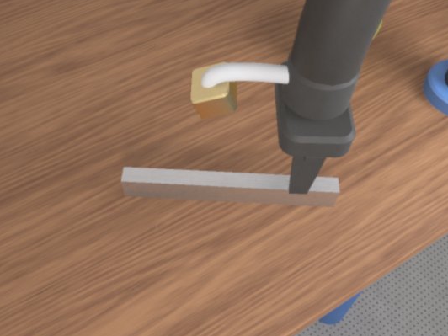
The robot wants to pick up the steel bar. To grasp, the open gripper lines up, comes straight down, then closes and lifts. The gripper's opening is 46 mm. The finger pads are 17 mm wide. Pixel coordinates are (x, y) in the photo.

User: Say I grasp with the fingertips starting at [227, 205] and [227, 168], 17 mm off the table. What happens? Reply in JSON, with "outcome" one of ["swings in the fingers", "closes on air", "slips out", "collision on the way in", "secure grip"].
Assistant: {"outcome": "secure grip"}
